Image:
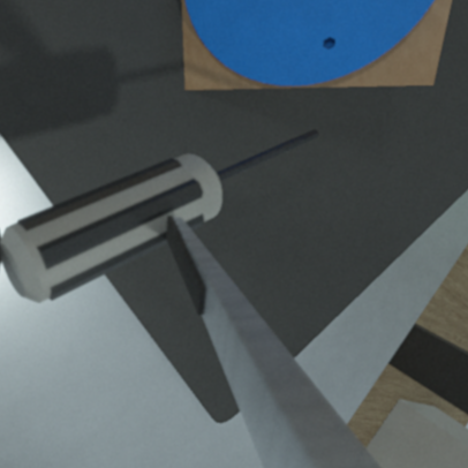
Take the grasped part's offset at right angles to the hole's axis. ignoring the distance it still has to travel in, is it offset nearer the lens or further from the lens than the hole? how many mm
further from the lens, 28 mm
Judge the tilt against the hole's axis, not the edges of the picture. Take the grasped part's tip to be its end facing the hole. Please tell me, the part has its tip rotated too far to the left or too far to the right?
Too far to the right.
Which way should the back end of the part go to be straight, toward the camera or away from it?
Toward the camera, by 3°.
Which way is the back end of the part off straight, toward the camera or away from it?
Away from the camera, by 3°.
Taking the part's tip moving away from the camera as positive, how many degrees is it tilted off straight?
-3°
